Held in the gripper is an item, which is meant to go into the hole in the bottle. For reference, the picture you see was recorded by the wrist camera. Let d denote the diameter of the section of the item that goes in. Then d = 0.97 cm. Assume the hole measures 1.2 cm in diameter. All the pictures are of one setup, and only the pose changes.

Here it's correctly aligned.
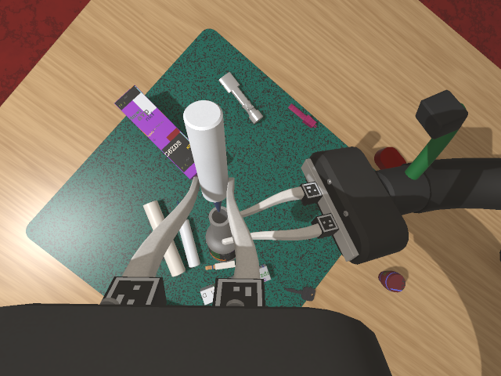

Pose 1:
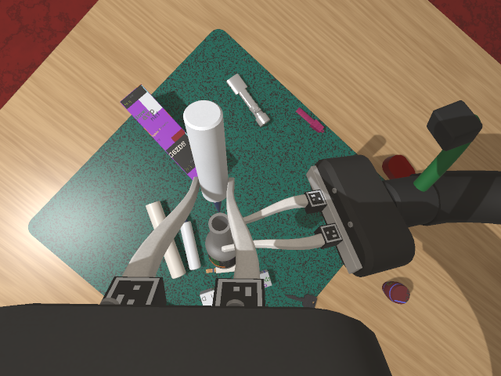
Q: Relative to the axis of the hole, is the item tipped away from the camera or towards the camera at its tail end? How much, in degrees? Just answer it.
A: 0°

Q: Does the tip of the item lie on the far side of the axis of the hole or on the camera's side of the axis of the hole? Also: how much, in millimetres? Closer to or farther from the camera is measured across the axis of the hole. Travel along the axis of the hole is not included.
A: Far side, 7.1 mm
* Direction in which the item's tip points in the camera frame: [-0.02, 0.48, 0.88]

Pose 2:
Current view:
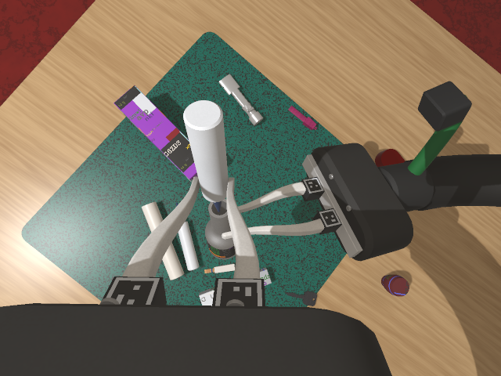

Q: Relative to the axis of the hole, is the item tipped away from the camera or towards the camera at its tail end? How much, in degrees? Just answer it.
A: Towards, 2°

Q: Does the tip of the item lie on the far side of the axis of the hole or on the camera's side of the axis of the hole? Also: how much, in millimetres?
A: Camera's side, 2.7 mm
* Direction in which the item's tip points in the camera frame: [-0.02, 0.48, 0.88]

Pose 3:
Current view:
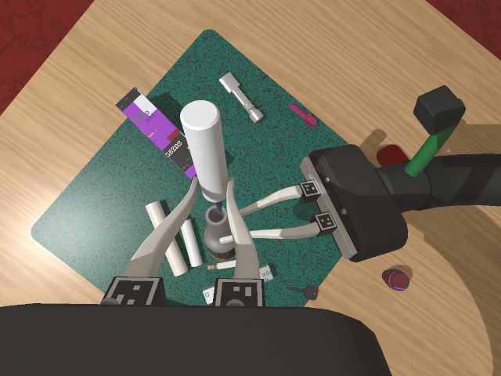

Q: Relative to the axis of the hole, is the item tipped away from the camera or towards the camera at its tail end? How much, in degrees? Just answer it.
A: 0°

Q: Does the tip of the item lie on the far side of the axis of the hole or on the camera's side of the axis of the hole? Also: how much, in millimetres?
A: Camera's side, 2.2 mm
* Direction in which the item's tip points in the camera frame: [0.00, 0.48, 0.88]

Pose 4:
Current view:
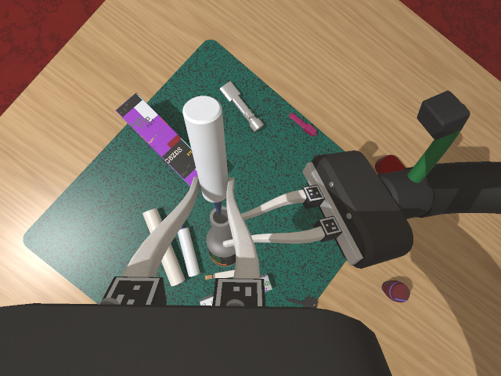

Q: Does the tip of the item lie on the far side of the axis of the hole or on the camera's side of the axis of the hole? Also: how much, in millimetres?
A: Camera's side, 0.2 mm
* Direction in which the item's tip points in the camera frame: [-0.01, 0.52, 0.85]

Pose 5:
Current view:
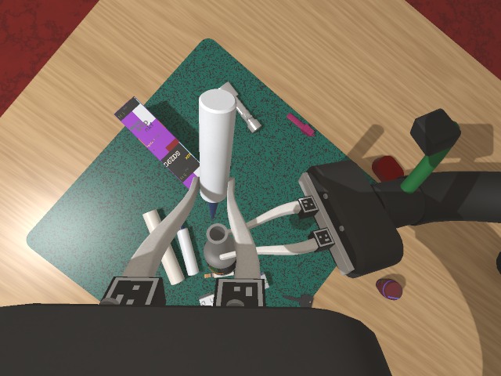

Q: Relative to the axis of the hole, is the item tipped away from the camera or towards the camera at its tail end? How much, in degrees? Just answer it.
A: Away, 7°

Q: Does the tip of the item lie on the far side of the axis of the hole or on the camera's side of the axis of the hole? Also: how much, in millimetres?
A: Far side, 4.4 mm
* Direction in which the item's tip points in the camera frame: [-0.12, 0.60, 0.79]

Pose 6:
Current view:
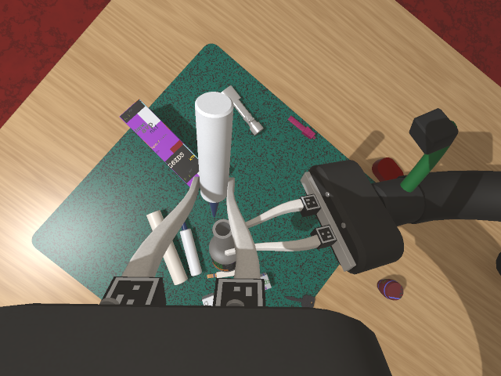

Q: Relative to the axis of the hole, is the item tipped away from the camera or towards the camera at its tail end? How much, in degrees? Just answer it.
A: Away, 4°
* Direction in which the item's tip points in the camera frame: [-0.10, 0.57, 0.82]
